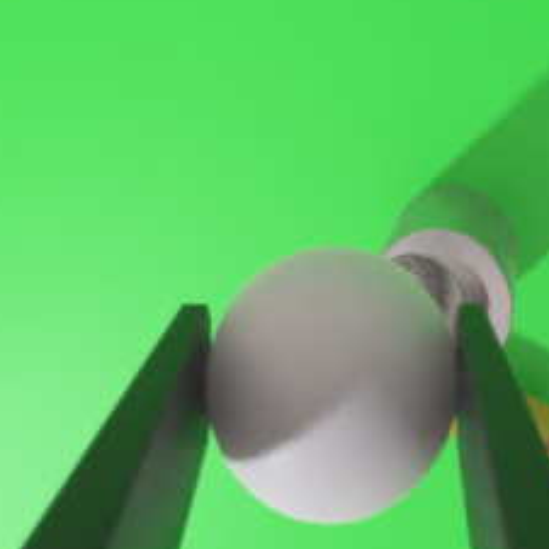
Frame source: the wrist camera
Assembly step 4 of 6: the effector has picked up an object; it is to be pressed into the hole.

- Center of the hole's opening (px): (439, 304)
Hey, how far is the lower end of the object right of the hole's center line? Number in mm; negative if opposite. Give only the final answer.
-3
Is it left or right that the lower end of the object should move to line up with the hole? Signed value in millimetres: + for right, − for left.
3
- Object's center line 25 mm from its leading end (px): (363, 352)
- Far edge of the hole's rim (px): (425, 352)
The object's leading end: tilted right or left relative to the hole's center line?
Right
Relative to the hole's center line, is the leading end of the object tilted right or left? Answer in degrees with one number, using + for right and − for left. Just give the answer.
12
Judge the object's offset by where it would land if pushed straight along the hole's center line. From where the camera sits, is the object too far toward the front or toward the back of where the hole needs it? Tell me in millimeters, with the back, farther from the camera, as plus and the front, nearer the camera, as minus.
-7 mm
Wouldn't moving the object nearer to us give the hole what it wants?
No
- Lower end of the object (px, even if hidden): (419, 306)
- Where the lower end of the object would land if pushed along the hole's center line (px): (434, 259)
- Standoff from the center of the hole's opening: 24 mm
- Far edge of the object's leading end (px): (404, 354)
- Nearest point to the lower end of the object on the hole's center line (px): (424, 358)
